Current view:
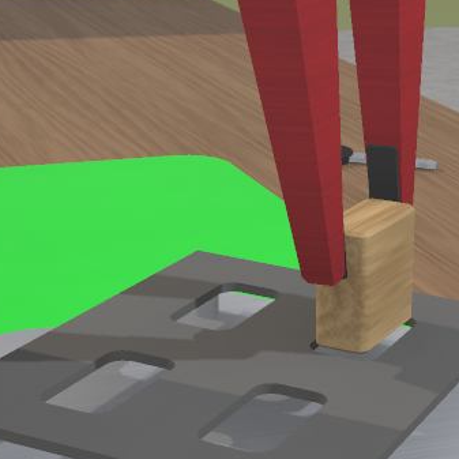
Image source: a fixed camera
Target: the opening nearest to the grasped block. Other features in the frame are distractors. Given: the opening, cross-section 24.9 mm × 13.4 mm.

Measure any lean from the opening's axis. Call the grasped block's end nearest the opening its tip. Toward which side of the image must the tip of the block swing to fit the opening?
Left

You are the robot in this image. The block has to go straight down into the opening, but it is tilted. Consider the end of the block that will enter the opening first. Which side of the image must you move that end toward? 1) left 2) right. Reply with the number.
1

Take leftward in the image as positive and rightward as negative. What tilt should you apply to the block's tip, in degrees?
1.5°

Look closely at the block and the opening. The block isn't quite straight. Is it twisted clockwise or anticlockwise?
clockwise

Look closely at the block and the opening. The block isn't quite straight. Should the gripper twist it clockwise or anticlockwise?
anticlockwise

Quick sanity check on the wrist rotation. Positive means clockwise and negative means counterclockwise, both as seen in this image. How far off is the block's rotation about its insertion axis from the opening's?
2.4°
